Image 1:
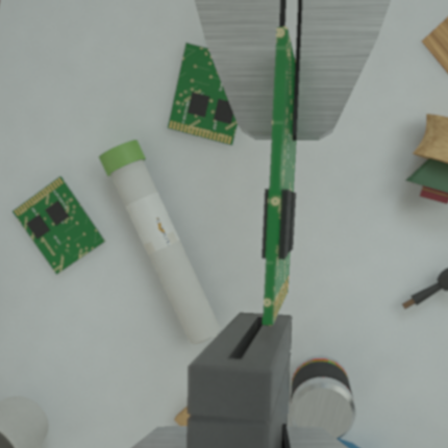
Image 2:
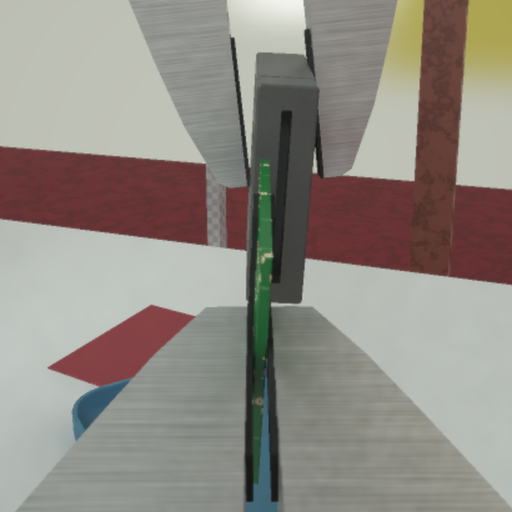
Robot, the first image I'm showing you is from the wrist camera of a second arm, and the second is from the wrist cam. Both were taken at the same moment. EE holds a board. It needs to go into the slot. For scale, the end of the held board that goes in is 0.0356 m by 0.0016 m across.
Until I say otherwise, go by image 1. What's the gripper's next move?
Shift the board 4.5 mm left and 8.0 mm closer to the camera. Then push it straight in.
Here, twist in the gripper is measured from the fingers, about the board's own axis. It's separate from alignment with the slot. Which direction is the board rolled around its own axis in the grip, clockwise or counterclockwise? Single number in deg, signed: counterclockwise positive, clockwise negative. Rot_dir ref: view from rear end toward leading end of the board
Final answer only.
-3
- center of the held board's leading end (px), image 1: (277, 306)
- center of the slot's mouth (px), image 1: (251, 334)
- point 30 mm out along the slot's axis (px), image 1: (256, 153)
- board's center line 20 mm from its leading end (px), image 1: (283, 195)
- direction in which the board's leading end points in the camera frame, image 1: [-0.04, 0.98, 0.19]
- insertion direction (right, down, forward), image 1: [-0.03, 0.99, 0.16]
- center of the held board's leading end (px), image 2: (259, 247)
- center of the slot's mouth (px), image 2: (280, 200)
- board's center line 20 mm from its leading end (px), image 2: (259, 296)
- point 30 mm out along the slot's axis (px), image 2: (288, 272)
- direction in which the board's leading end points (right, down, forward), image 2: [0.02, -0.31, 0.95]
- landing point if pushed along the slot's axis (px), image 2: (259, 239)
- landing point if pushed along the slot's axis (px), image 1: (276, 326)
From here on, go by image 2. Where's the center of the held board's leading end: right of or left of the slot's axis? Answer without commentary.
left
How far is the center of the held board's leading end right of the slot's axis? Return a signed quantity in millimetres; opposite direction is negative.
-4.6
